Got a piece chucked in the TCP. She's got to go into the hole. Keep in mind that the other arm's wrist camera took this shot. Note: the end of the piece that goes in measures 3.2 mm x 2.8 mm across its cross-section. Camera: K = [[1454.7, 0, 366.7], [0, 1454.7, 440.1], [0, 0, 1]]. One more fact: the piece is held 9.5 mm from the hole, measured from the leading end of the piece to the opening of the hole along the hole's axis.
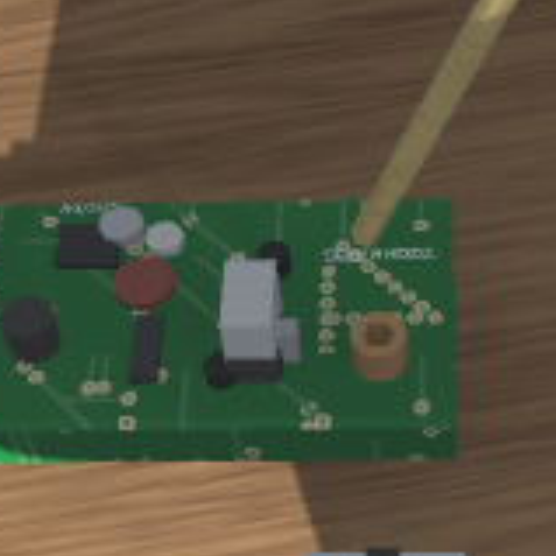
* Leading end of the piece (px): (362, 237)
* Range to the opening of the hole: 16.9 cm
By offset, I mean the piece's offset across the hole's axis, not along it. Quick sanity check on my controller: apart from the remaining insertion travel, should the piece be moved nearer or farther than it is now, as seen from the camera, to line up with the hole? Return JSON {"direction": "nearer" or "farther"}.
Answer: {"direction": "nearer"}
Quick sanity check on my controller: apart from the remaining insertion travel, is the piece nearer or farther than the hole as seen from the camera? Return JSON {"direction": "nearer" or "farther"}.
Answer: {"direction": "farther"}
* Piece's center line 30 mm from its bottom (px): (472, 44)
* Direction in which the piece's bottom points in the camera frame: [-0.36, 0.52, 0.78]
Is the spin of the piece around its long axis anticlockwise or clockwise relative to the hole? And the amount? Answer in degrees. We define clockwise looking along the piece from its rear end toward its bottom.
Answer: Can't tell exactly from this view: probably between 38° clockwise and 1° clockwise. A closer look or another angle would help.
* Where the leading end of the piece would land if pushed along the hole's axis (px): (366, 291)
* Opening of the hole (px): (378, 334)
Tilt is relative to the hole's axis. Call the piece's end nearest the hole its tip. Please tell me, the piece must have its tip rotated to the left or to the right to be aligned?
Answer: To the right.
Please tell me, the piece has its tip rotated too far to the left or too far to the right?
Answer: Too far to the left.
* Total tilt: 23°
